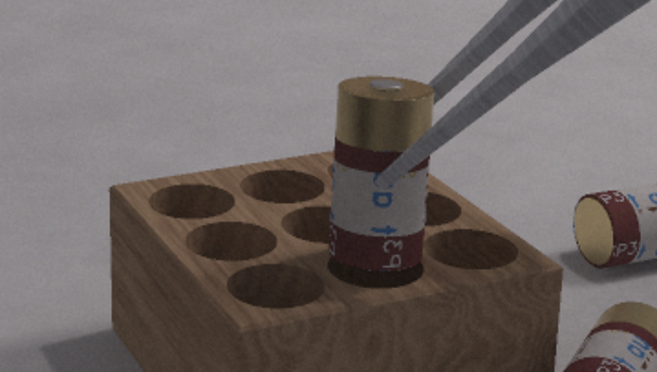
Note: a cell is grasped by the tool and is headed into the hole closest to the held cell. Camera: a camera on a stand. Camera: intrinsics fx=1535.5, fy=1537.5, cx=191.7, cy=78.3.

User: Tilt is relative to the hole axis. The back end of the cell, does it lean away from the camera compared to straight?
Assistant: Yes
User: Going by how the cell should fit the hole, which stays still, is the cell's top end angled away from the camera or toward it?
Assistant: The top end is angled 6 degrees away from the camera.
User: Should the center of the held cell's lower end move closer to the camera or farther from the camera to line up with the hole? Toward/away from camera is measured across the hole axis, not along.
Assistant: closer
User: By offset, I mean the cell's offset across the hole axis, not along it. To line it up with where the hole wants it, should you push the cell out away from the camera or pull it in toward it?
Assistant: Pull in
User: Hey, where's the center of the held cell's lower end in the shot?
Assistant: (375, 254)
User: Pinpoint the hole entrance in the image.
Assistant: (375, 266)
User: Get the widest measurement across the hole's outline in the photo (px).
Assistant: 96 px
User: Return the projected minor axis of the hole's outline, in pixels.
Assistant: 42 px
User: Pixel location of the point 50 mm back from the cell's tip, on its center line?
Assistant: (384, 117)
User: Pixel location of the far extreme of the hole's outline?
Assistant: (376, 246)
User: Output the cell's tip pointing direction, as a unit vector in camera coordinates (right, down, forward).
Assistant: [-0.03, 0.97, 0.24]
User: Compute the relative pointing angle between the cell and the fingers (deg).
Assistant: 42 degrees
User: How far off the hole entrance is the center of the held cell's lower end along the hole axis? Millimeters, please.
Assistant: 2.7 mm
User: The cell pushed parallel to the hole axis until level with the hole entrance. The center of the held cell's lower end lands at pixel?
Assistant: (375, 261)
